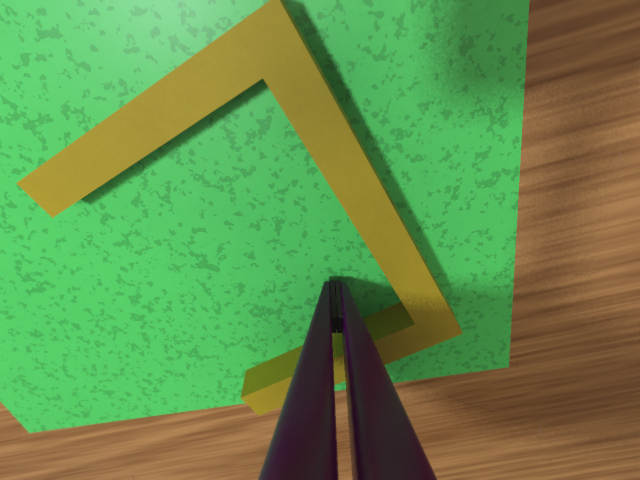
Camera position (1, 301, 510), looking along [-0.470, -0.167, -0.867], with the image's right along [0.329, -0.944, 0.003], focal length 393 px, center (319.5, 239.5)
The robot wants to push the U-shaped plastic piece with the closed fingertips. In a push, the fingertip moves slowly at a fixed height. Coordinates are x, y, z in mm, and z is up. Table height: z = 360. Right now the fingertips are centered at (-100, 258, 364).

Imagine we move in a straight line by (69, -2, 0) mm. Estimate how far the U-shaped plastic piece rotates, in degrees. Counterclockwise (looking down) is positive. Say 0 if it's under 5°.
22

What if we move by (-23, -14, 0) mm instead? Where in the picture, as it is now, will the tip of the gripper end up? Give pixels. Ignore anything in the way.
(344, 330)
